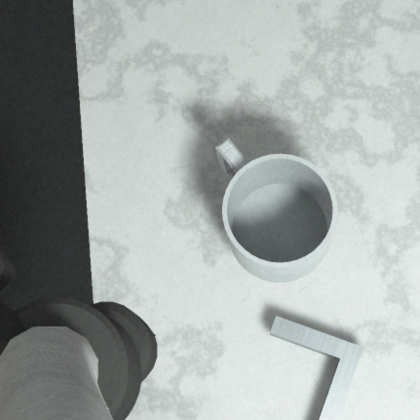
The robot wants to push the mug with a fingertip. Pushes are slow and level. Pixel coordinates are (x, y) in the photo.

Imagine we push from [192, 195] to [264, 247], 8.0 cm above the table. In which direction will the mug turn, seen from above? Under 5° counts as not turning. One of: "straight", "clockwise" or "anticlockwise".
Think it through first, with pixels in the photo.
In the photo, it goes mostly right.
The center of mass is at [274, 216]. Projected to the push's height, it's at [274, 208].
The push's line passes below the center of mass.
Pushing right, below the center of mass, turns it counterclockwise.
Answer: anticlockwise
